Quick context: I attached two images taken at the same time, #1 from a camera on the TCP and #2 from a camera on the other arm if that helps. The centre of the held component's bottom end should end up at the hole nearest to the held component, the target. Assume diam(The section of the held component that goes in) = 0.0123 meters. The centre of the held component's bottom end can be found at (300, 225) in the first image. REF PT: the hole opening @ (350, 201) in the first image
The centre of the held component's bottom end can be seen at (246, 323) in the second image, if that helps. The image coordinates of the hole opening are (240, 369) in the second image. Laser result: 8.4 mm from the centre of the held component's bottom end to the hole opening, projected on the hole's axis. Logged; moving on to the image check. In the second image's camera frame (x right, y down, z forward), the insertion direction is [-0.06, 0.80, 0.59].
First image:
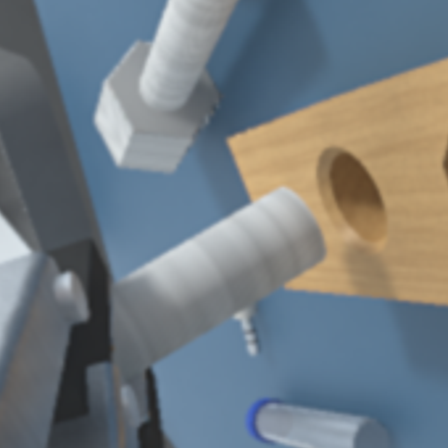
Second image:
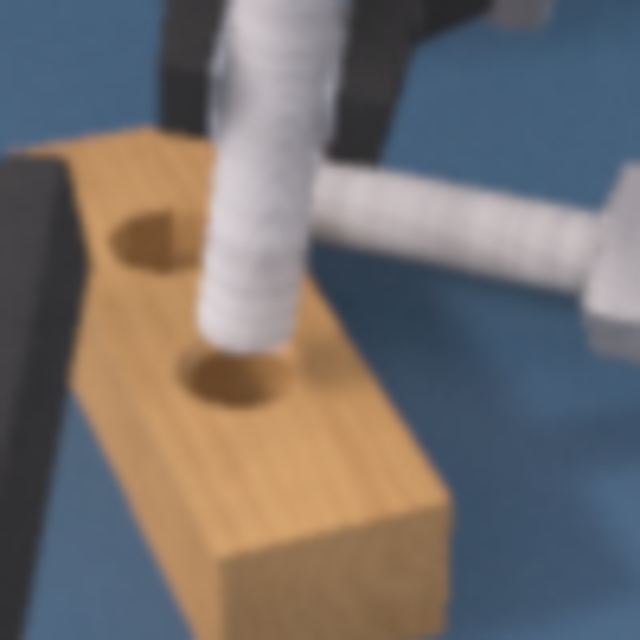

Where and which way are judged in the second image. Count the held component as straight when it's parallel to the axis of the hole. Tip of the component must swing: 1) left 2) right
2
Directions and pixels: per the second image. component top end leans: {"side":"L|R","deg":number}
{"side":"R","deg":7}
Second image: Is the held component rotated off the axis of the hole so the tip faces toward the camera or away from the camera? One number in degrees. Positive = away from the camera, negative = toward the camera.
+1
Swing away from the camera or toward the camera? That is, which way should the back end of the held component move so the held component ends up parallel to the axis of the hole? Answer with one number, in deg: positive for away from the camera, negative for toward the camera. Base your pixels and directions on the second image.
+1
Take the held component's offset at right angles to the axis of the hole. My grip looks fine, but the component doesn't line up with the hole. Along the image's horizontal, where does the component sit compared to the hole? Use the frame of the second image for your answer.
To the right of it.
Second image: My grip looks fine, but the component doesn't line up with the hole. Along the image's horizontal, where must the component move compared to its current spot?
To the left of it.
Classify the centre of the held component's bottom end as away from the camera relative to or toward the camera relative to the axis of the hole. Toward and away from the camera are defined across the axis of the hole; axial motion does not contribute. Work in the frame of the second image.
Toward
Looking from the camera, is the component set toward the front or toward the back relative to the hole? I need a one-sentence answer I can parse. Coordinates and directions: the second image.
It is set toward the front.
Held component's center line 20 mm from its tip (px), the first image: (184, 293)
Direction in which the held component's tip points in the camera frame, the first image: [0.86, -0.50, 0.08]
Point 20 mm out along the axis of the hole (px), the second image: (237, 242)
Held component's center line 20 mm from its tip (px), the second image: (263, 194)
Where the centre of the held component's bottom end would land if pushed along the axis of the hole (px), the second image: (247, 375)
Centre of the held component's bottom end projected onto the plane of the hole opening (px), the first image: (345, 204)
